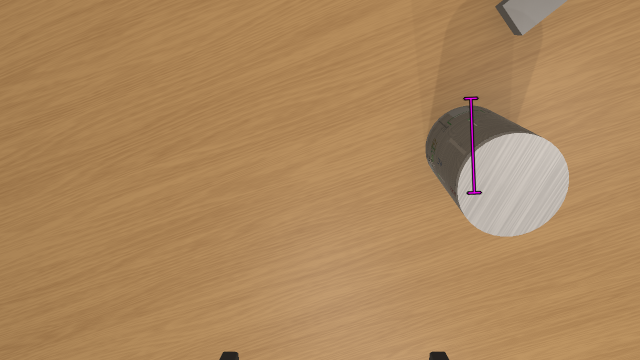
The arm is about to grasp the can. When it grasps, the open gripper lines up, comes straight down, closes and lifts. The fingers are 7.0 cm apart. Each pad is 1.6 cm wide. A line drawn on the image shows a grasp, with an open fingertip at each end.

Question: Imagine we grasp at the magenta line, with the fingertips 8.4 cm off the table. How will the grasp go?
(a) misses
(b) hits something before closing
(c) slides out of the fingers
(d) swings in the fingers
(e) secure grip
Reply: b
